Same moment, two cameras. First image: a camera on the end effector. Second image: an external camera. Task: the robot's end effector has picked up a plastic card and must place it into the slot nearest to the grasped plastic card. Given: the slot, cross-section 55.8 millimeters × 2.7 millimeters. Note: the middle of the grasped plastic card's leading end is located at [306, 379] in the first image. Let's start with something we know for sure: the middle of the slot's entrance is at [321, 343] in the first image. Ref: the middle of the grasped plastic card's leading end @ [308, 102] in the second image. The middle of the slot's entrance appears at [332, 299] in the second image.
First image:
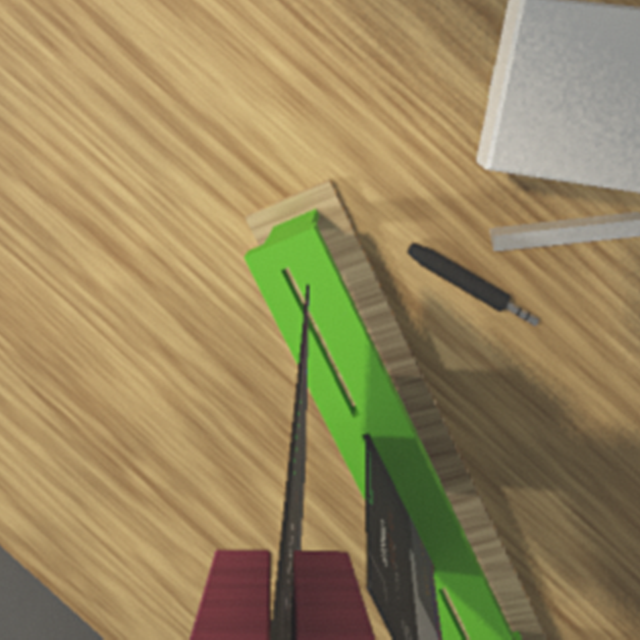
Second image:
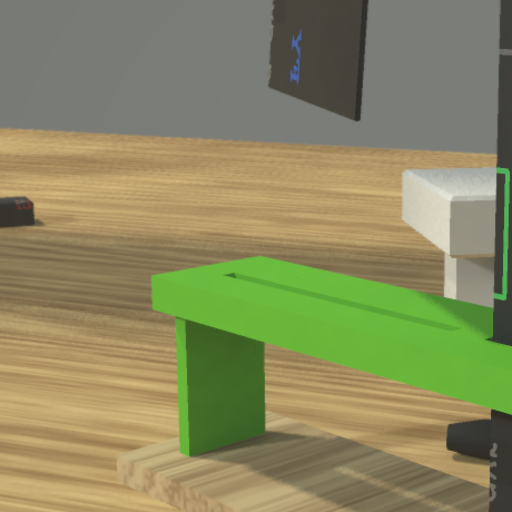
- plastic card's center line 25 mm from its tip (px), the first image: [300, 450]
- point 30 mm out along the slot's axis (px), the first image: [312, 401]
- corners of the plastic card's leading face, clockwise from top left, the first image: [306, 289], [309, 289], [306, 463], [302, 463]
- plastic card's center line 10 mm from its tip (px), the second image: [312, 42]
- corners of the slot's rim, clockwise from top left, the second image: [222, 275], [234, 272], [462, 328], [451, 331]
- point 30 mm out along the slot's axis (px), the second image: [331, 120]
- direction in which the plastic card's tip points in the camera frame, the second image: [-0.08, 0.97, 0.21]
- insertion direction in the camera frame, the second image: [-0.01, 0.98, 0.21]
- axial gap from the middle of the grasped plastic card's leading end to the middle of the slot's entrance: 32 mm
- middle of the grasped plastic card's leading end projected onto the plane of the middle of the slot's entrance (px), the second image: [310, 289]
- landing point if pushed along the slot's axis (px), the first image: [316, 320]

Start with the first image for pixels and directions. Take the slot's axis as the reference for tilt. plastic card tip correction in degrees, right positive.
4

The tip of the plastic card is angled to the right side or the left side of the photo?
It is angled to the left side.

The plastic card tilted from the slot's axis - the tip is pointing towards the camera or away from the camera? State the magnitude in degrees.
1° towards

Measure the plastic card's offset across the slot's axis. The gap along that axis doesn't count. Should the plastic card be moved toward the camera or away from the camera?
away from the camera

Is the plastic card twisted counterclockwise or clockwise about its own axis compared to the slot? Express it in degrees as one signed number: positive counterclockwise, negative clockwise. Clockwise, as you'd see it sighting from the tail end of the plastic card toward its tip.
-26
